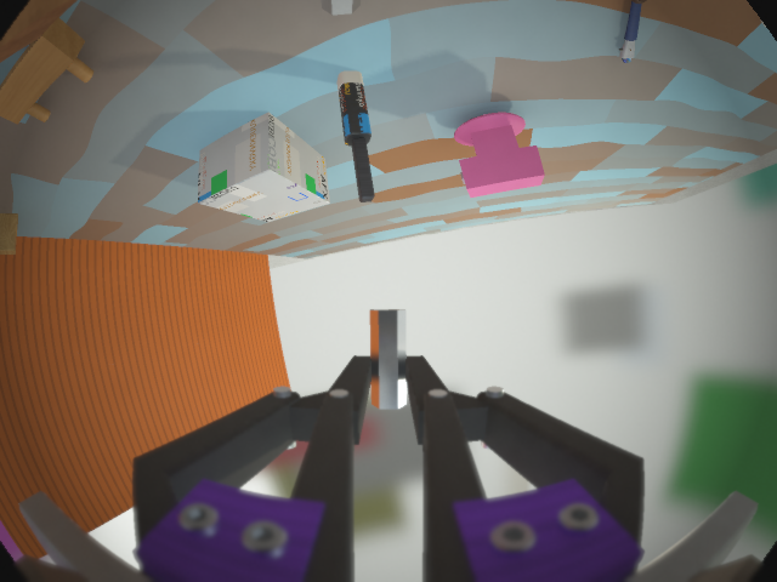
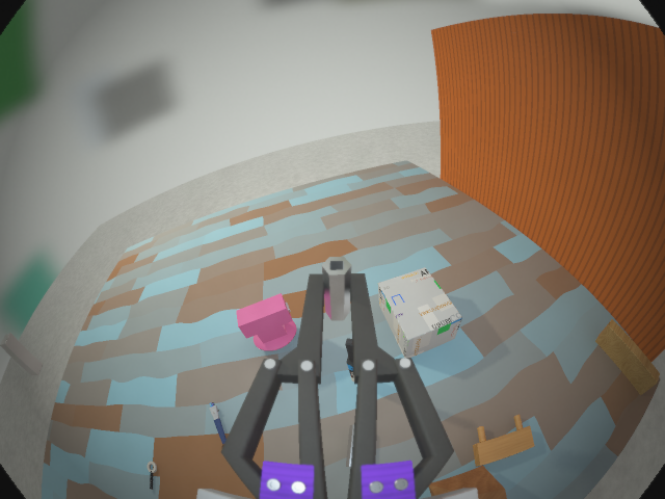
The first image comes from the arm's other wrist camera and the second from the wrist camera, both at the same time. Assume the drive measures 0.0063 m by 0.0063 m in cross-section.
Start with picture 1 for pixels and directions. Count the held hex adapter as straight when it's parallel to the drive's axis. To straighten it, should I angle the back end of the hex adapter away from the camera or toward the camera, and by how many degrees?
Away from the camera, 3 degrees
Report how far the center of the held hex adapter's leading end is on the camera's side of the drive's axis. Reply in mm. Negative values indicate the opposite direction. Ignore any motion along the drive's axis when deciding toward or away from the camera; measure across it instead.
8
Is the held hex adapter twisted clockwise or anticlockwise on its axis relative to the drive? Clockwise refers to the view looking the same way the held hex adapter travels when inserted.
Anticlockwise
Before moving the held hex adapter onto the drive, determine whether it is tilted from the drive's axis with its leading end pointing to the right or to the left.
Right
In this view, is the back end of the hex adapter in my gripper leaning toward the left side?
Yes
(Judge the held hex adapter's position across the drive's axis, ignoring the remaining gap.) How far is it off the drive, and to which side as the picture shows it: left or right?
2 mm to the right
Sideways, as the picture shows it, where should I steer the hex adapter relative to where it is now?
Further left
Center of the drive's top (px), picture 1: [367, 200]
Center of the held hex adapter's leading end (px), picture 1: [387, 309]
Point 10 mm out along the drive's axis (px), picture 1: [370, 220]
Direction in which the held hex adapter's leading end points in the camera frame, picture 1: [-0.01, -1.00, 0.05]
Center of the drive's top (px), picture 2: [349, 341]
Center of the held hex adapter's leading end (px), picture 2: [337, 312]
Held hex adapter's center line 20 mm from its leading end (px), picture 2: [337, 292]
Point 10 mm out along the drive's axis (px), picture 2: [348, 334]
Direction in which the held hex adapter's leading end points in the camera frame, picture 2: [0.03, 0.76, 0.65]
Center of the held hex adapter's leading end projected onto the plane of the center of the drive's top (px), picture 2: [347, 349]
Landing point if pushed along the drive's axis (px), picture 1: [369, 194]
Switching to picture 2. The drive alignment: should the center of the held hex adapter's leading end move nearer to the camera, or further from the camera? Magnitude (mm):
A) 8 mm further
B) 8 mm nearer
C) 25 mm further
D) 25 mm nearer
A
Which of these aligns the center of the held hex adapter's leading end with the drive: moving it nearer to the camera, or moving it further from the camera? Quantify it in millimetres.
8 mm further
